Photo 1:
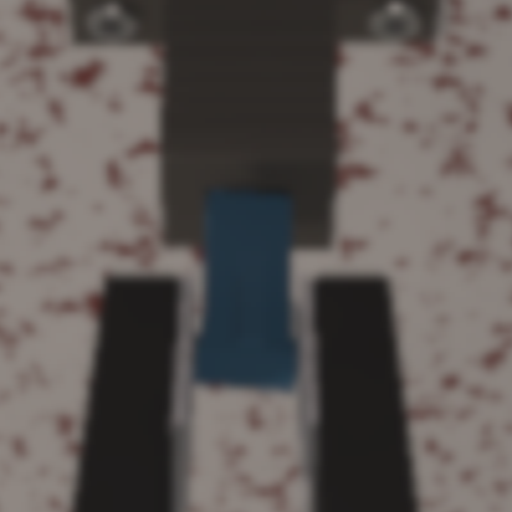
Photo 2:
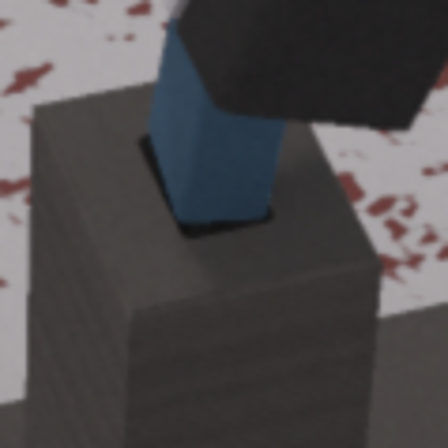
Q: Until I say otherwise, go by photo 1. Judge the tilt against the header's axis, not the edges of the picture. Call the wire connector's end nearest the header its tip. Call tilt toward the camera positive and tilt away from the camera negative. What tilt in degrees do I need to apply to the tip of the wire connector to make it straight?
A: +7°
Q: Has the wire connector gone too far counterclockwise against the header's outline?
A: No
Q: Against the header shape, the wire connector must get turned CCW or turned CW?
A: CCW
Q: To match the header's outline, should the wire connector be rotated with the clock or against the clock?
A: against
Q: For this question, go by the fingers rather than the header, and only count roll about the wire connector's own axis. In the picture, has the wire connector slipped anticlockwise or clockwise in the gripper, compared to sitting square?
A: clockwise
